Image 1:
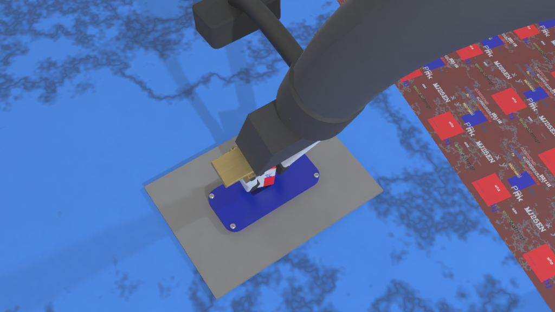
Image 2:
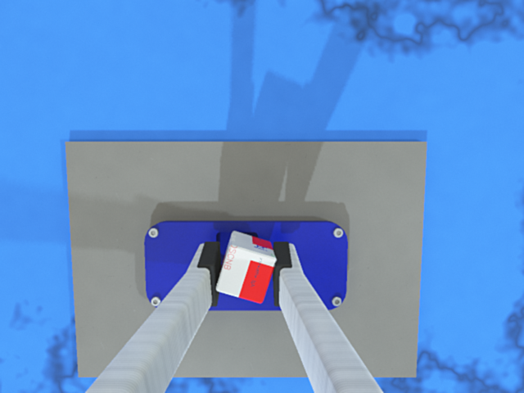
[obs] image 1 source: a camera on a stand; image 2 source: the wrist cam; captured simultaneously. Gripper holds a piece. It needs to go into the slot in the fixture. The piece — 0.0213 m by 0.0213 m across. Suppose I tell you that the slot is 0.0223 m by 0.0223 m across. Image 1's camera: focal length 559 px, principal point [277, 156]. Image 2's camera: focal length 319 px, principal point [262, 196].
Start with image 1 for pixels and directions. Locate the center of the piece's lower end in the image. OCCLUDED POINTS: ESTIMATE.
[260, 177]

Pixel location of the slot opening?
[256, 182]

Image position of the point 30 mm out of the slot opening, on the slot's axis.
[256, 167]

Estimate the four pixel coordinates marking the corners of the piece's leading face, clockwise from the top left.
[248, 171], [267, 166], [273, 183], [253, 188]

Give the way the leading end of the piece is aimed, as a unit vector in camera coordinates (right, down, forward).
[-0.08, 0.53, 0.84]

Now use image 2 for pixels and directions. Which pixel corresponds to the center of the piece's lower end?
[246, 255]

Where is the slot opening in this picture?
[237, 252]

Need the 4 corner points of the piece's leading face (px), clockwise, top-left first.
[233, 231], [270, 242], [258, 278], [222, 267]

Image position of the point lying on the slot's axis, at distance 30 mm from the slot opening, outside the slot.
[231, 270]

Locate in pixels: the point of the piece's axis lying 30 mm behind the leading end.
[246, 274]

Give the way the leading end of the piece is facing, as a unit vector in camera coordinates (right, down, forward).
[-0.05, -0.09, 0.99]

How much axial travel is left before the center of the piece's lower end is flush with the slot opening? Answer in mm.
5 mm

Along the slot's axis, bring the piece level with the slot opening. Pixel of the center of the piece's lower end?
[246, 252]

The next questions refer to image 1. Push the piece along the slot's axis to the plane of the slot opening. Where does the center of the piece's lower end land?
[260, 179]

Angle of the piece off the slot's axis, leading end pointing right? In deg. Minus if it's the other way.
-2.4

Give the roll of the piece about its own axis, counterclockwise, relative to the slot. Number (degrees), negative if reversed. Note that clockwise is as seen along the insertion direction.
-17.9

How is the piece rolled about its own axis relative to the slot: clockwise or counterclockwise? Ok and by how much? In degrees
Clockwise, 17.9 degrees

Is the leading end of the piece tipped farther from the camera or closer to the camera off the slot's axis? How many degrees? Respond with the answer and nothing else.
Closer, 1.5 degrees

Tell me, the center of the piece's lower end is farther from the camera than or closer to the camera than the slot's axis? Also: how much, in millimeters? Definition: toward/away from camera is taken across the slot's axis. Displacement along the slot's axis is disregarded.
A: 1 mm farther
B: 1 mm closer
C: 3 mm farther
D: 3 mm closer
C

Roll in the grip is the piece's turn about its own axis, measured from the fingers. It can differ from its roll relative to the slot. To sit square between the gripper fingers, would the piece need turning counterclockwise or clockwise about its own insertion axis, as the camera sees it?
Counterclockwise

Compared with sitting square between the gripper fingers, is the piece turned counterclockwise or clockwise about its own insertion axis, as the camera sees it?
Clockwise
